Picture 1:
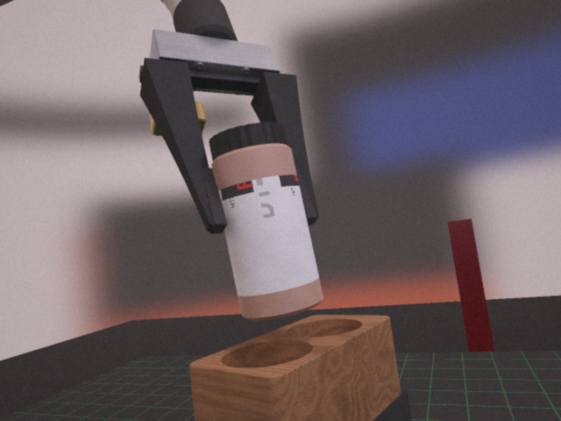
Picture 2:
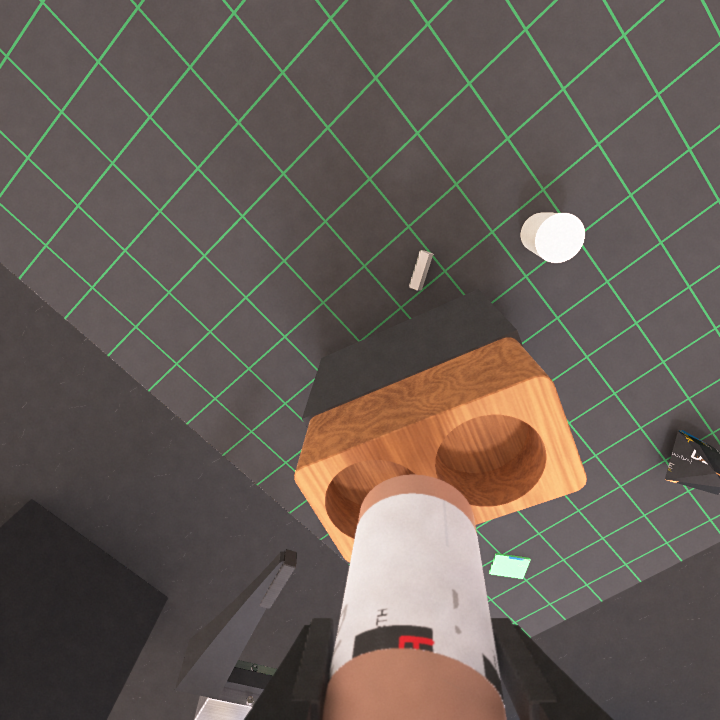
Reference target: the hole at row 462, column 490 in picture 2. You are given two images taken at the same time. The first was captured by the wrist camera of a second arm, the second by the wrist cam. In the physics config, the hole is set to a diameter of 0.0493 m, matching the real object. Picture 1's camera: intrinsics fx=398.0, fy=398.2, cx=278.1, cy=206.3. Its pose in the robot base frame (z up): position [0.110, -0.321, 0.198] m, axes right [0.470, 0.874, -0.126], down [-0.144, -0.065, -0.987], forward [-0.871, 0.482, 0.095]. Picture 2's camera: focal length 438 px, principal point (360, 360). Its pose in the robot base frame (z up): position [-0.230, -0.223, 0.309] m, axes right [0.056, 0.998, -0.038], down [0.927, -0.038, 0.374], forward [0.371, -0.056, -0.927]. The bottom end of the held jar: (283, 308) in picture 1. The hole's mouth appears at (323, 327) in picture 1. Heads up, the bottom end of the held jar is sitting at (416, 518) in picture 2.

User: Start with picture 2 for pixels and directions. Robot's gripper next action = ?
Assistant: Tilt the held jar's tail end 5° to the right, pivoting on its leading end. Shift the held jar 37.0 mm to the right and 5.6 mm toward the viewer. Then push it straight in.
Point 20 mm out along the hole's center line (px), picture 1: (319, 296)
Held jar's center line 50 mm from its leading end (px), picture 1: (265, 223)
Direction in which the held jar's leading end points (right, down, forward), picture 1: [0.21, 0.98, -0.06]
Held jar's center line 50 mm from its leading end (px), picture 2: (414, 628)
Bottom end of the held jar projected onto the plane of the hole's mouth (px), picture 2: (412, 489)
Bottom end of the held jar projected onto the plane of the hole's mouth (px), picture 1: (287, 343)
